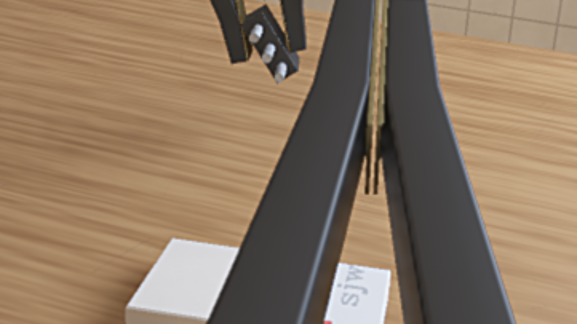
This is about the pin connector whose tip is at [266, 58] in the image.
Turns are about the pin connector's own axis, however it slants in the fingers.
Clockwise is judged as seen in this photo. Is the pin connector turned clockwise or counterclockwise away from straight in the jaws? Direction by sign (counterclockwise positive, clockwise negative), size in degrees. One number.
21
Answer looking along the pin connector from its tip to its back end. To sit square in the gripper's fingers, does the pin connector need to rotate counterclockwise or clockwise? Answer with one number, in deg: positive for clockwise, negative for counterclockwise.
21
